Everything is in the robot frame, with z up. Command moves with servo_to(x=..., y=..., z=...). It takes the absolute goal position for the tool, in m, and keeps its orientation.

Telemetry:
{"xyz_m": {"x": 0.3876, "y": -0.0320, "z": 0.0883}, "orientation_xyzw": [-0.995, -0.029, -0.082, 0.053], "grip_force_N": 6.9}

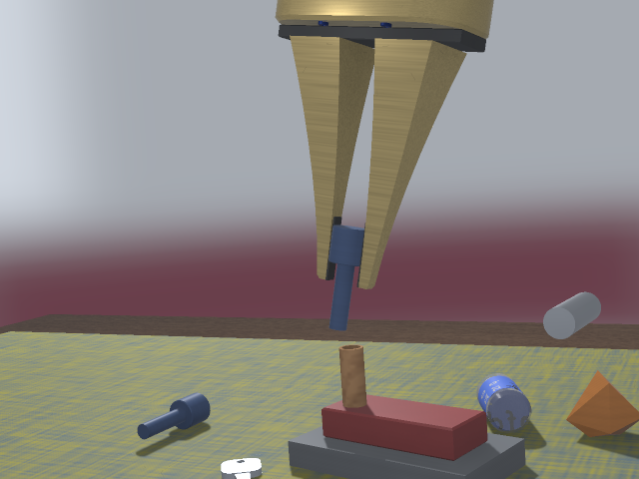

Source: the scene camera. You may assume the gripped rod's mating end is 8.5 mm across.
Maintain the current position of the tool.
servo_to(x=0.3876, y=-0.0320, z=0.0883)
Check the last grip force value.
6.9 N
